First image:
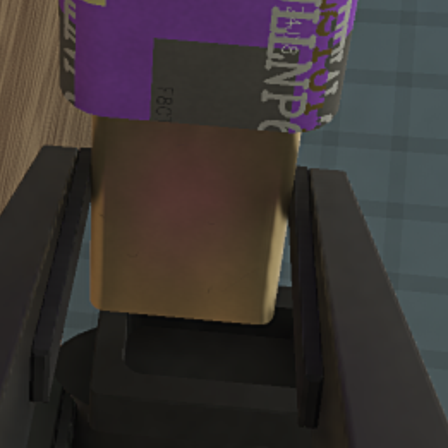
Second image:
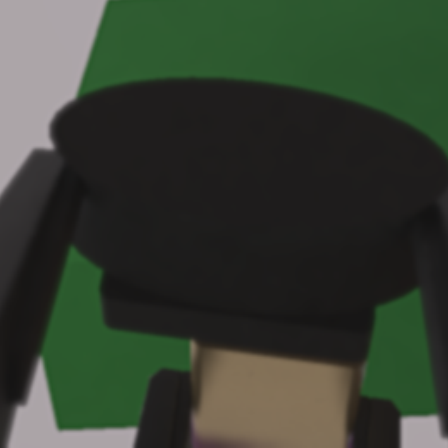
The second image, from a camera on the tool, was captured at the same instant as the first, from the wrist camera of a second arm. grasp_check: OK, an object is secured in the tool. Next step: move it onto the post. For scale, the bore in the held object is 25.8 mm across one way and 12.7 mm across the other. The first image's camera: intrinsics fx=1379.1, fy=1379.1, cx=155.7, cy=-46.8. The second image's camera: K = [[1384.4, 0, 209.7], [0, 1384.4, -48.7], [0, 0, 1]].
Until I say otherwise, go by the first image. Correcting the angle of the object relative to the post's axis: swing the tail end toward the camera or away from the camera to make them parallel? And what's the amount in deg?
0°
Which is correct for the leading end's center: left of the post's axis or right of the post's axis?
right
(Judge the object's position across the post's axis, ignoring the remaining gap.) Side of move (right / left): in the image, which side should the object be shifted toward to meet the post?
Left
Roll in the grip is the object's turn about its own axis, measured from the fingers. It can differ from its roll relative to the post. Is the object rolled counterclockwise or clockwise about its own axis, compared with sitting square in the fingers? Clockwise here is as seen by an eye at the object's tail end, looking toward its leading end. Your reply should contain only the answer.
clockwise
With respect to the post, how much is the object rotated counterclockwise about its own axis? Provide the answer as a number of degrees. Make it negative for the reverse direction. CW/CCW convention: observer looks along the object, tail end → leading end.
0
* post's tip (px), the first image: x=183, y=283
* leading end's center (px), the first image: x=219, y=340
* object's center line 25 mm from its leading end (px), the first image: x=208, y=440
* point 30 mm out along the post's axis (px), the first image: x=172, y=411
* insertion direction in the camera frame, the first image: [0.04, -0.77, -0.63]
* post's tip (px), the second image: x=281, y=320
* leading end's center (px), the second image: x=243, y=273
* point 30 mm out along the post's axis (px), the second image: x=292, y=205
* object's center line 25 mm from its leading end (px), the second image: x=248, y=169
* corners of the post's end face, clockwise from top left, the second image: x=200, y=273, x=372, y=296, x=367, y=370, x=188, y=345
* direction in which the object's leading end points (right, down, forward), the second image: [0.00, 0.66, 0.75]
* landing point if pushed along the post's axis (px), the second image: x=241, y=315
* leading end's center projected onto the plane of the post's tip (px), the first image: x=225, y=286
